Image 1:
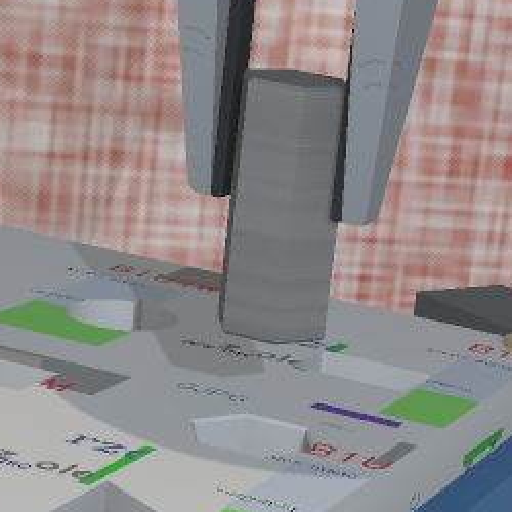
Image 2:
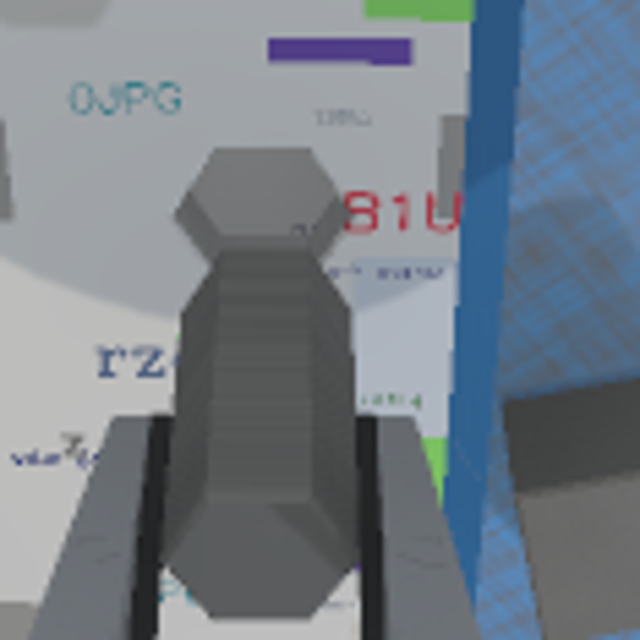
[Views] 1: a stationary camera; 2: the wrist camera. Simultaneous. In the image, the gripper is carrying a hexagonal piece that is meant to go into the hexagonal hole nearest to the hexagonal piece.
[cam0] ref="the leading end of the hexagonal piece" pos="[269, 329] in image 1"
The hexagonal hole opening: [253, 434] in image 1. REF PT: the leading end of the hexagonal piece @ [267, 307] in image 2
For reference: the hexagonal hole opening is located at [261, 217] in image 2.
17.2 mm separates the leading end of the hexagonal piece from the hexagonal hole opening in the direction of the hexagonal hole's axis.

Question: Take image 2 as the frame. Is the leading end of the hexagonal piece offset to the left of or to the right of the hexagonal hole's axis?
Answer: Right
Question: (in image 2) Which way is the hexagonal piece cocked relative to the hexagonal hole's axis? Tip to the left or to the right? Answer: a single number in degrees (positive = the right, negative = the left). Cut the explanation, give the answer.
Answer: 0
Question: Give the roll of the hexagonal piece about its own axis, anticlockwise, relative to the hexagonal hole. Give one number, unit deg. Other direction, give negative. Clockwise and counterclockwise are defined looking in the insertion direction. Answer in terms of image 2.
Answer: 0
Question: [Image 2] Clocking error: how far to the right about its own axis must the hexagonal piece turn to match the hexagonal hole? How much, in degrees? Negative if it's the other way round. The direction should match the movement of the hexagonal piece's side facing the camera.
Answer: 0
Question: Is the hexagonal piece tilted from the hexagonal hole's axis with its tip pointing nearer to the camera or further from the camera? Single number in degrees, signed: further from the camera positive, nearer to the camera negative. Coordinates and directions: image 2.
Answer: 0
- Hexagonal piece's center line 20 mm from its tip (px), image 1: [284, 201]
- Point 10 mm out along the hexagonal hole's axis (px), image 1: [260, 372]
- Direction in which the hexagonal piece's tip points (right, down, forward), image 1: [-0.13, 0.95, 0.29]
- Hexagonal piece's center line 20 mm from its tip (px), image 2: [263, 429]
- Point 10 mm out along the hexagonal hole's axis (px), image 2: [259, 267]
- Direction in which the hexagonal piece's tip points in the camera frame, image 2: [0.00, -0.62, 0.79]
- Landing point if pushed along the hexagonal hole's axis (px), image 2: [270, 219]
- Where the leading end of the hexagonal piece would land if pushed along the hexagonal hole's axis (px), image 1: [258, 436]
